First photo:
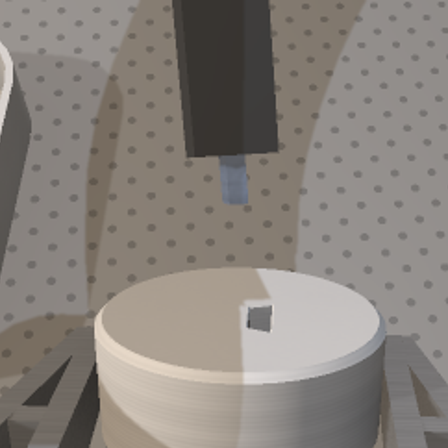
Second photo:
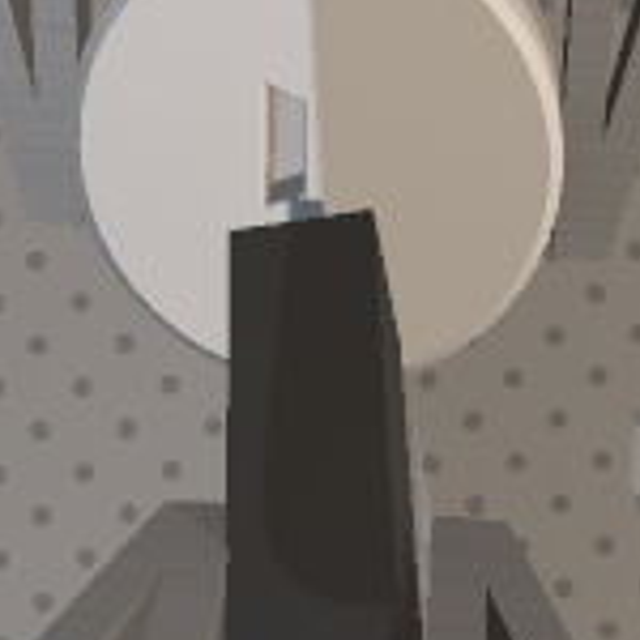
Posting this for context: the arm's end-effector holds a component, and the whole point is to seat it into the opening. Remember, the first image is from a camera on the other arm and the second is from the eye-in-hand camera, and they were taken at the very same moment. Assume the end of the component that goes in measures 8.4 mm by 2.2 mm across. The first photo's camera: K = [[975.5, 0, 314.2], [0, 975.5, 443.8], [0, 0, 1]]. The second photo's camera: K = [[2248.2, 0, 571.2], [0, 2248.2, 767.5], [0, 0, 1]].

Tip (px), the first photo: (234, 203)
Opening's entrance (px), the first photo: (260, 317)
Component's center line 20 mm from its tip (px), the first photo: (221, 29)
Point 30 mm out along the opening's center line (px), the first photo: (262, 72)
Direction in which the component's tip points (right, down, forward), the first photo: [0.06, 0.96, 0.29]
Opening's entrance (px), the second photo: (284, 149)
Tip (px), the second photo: (315, 241)
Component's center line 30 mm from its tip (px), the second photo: (324, 514)
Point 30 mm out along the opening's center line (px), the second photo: (247, 300)
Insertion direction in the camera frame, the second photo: [-0.03, -0.56, 0.83]
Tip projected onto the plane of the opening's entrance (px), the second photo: (328, 173)
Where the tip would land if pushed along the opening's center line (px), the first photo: (235, 311)
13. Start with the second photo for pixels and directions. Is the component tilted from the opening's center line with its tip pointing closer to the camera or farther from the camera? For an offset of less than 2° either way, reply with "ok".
Closer
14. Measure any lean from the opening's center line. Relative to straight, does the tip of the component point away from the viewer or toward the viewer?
toward
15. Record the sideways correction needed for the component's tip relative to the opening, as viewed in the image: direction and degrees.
Right, 7°
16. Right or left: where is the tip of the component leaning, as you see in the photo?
left
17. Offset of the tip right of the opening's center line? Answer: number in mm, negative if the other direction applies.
+3.6
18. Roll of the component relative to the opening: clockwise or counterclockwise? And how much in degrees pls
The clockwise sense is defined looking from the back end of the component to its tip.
Counterclockwise, 12°
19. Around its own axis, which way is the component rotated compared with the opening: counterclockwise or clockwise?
Counterclockwise
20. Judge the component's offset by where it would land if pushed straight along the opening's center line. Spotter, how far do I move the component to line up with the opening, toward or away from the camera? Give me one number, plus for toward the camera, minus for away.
+1.0 mm
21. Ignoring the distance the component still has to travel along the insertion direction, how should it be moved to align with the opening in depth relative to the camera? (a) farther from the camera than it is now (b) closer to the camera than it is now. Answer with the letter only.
b
